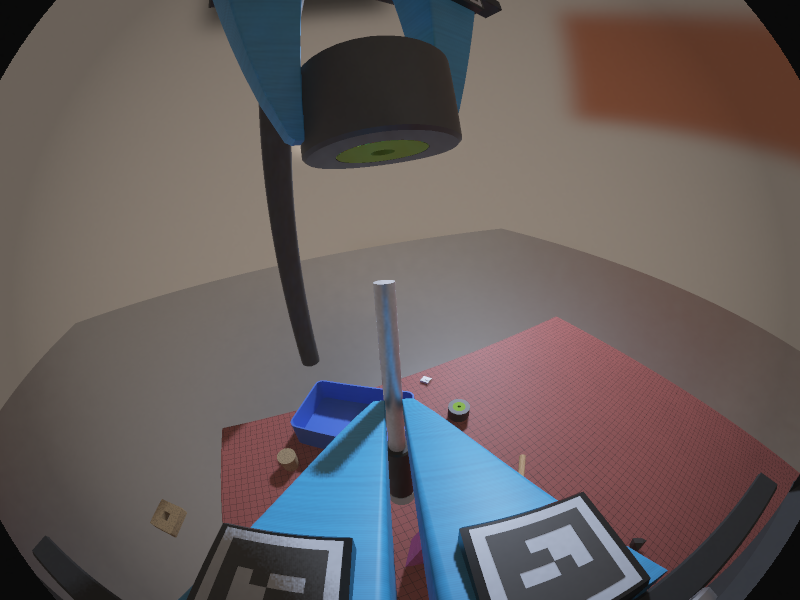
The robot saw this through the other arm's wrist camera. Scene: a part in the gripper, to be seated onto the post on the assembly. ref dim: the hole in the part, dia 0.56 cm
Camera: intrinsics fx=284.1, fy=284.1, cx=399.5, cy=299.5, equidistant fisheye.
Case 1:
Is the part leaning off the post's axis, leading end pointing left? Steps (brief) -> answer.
Leading end at (382, 152)
10 mm back along its center line: (377, 112)
If it were straight, that would be at (380, 113)
The difference has a component of 3.3 px left
At about 4.41 px/mm, that's 3.3 / 4.41 = 0.7 mm
Its back end leans asin(0.7 / 10) = 4° that way, so its leading end points right
=> no
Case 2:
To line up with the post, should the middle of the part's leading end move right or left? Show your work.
Leading end at (382, 152), post at (384, 281)
Gap along the axis ≈ 30.1 mm
Pushed straight on, it lands at (390, 283)
Its miss has a component of 6.5 px right
Scale that way ≈ 4.27 px/mm
Offset = 6.5 / 4.27 = 1.5 mm
=> left
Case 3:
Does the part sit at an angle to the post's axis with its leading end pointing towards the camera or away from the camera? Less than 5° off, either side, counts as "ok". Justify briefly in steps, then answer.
If it were straight, the part would be seen about 105° from end-on
It's seen about 102° from end-on
Its back end leans 105 - 102 = 3° towards the camera, so its leading end points away from the camera
=> ok
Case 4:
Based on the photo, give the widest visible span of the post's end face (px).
22 px
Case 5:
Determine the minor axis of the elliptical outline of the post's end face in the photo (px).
4 px
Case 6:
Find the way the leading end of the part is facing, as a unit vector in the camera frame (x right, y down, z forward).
[0.13, 0.94, 0.30]
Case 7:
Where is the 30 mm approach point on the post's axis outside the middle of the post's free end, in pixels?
(376, 155)
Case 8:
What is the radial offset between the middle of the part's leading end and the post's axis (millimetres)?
2.5 mm
